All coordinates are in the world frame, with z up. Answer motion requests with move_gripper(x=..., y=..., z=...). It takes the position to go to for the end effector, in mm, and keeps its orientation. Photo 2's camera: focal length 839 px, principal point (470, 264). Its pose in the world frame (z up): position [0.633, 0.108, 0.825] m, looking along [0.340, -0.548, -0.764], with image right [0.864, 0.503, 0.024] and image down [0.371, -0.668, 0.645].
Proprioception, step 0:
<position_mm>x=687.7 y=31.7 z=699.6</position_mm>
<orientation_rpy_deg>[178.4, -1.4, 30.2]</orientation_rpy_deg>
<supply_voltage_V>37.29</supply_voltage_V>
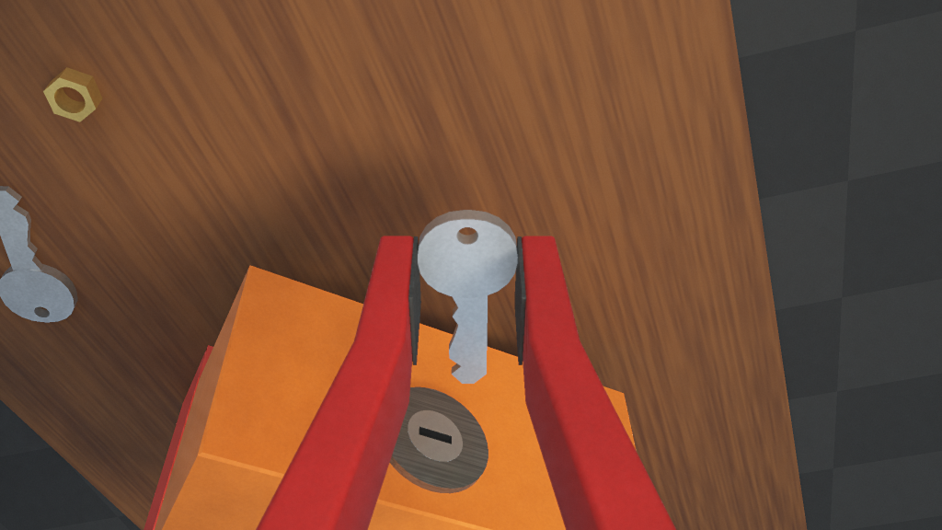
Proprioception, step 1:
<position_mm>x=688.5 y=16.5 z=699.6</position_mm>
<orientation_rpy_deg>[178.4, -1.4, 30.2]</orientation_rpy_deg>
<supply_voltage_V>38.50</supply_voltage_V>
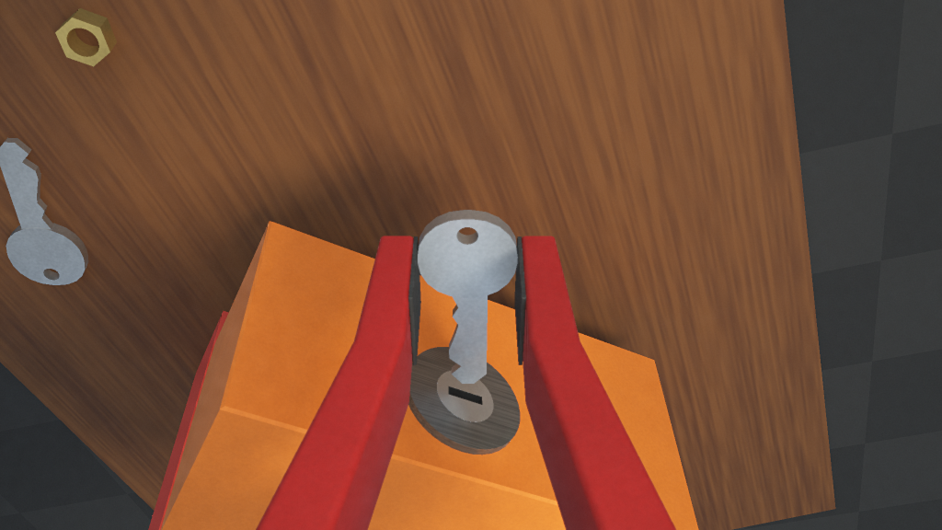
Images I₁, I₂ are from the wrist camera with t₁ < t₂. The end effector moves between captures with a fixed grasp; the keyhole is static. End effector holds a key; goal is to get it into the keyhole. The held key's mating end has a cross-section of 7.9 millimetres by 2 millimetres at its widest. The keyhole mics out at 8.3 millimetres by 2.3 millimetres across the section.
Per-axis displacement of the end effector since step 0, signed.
x=0.8 y=-15.2 z=0.0
